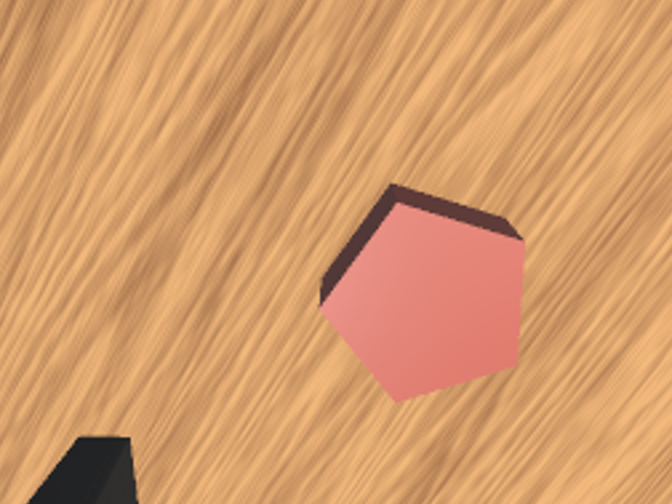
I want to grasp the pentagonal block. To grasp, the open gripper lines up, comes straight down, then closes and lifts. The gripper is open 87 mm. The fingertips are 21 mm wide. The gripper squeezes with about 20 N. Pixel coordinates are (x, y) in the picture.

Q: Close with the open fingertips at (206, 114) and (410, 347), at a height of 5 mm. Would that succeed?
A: No
